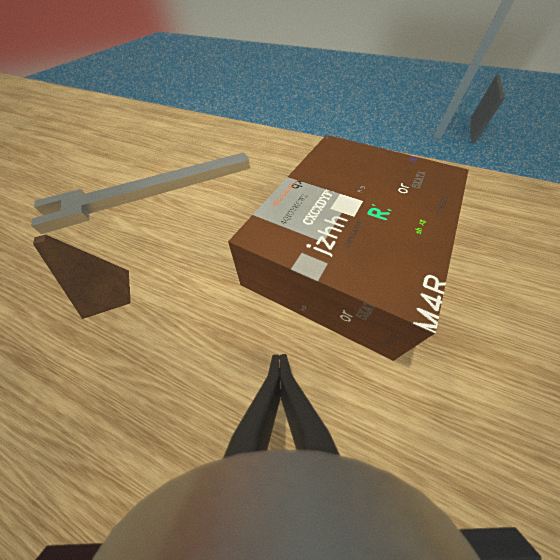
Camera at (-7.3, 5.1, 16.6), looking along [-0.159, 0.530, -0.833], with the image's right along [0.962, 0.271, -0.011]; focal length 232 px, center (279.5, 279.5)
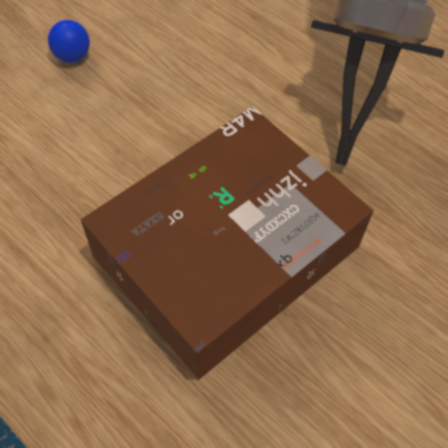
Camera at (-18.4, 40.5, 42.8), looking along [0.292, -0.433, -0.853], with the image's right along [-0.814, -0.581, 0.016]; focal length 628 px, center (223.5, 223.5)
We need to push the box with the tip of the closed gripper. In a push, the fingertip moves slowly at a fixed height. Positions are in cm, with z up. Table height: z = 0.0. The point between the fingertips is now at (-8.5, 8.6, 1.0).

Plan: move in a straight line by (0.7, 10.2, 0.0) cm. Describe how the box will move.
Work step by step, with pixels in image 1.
The push goes from (279, 365) to (319, 251).
In image 1, it goes mostly up.
The center of mass is at (353, 227). Projected to the push's height, it's at (349, 241).
The push's line passes left of the center of mass.
Pushing up, left of the center of mass, turns it clockwise.
Answer: It slides, and turns clockwise by about 10° (seen from above).

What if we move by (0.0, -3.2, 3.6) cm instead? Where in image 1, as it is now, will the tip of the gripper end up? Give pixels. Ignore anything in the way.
(259, 418)

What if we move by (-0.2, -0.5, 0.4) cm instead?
(274, 371)

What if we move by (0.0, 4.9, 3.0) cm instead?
(299, 278)
